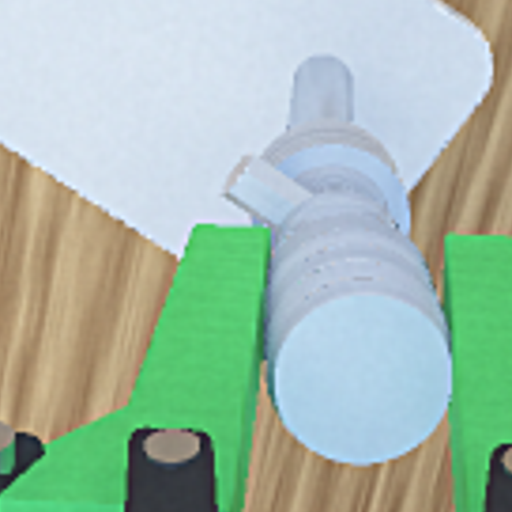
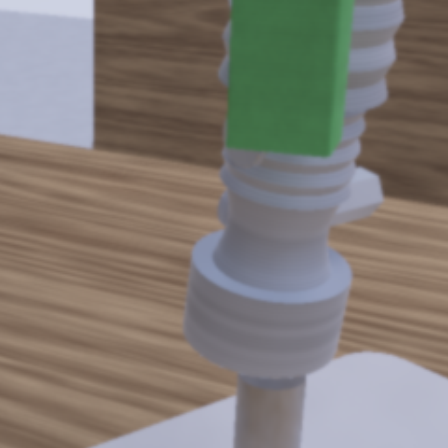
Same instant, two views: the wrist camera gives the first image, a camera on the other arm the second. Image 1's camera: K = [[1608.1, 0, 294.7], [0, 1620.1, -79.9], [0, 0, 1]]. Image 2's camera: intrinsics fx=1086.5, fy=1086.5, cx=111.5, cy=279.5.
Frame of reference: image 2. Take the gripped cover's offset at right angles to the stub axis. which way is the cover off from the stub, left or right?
left
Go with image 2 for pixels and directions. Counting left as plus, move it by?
-1.9 mm
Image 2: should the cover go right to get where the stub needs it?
yes
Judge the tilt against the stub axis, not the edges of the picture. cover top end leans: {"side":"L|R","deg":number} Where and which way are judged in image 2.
{"side":"R","deg":5}
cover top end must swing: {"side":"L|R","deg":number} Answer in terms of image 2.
{"side":"L","deg":5}
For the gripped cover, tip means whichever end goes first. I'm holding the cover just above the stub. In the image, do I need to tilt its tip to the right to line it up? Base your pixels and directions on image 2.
Yes
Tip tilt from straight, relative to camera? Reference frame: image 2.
7° away from the camera.
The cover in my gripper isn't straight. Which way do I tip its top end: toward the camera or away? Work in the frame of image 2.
Away from the camera.
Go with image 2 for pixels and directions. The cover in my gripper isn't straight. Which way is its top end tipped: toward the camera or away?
Toward the camera.
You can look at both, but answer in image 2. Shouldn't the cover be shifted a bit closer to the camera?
No
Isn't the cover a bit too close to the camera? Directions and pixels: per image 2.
Yes
